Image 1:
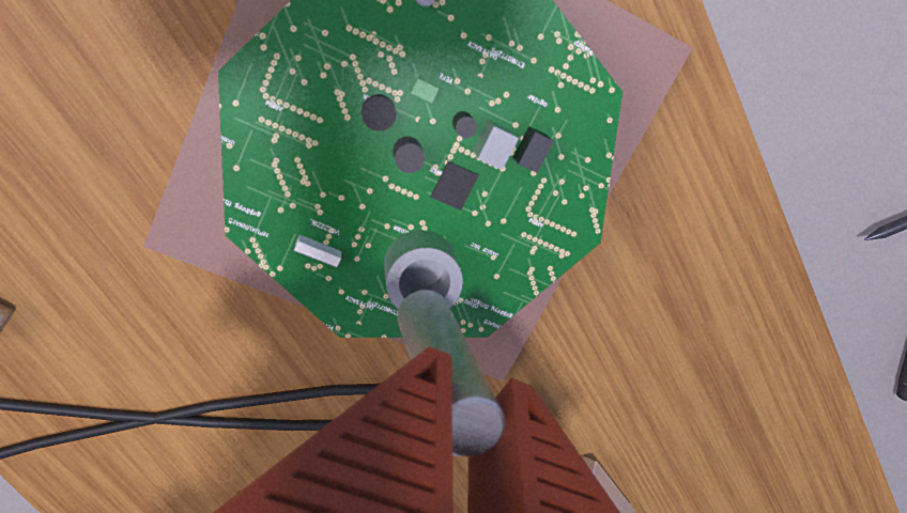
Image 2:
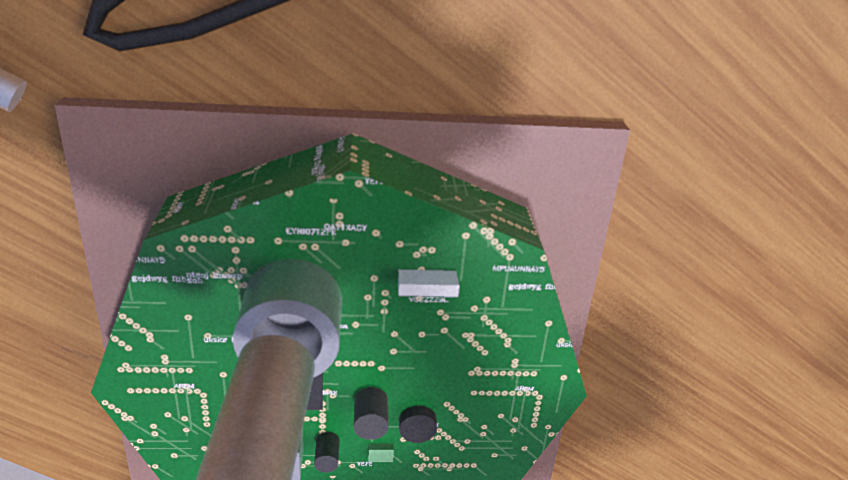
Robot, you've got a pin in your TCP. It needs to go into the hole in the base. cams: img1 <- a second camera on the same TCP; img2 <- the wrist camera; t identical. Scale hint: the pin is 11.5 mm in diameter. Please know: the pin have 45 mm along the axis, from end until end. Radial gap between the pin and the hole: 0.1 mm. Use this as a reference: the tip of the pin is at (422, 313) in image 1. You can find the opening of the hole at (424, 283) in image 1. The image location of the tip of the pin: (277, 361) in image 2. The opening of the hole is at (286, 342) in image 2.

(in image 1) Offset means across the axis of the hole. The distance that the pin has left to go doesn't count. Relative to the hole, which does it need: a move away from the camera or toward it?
toward
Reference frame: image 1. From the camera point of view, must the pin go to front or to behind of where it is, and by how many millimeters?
To front, 2.9 mm
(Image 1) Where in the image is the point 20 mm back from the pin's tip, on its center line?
(441, 356)
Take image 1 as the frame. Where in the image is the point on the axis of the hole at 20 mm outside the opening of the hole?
(433, 323)
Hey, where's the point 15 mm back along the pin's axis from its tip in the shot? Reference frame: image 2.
(256, 437)
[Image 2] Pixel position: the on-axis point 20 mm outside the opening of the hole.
(271, 432)
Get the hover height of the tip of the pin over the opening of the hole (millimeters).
8.6
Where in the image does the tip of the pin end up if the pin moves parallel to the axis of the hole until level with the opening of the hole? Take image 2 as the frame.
(284, 326)
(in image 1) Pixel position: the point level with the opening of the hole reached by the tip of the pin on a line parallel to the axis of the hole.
(419, 296)
